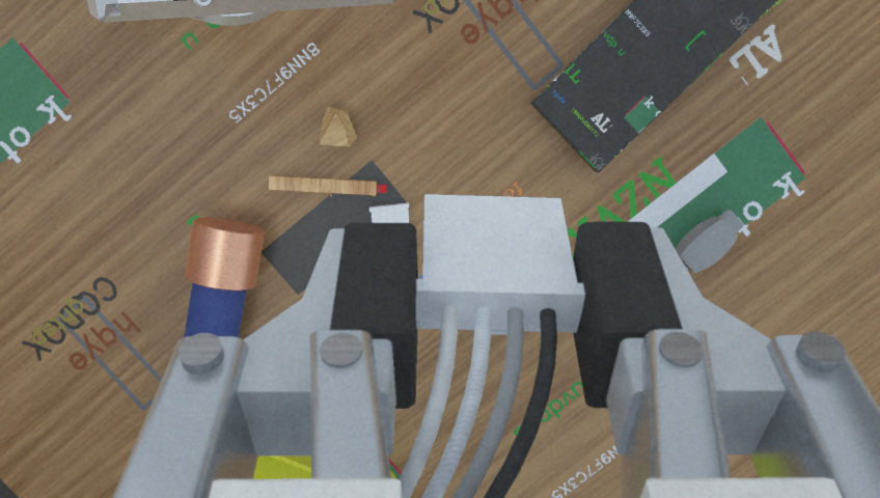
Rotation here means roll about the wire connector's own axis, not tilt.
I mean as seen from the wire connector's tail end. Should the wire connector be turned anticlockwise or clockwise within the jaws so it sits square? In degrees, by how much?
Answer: Anticlockwise, 2.3°

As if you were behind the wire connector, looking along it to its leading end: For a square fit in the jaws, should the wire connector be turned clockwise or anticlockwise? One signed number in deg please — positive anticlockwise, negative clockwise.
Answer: +2.3
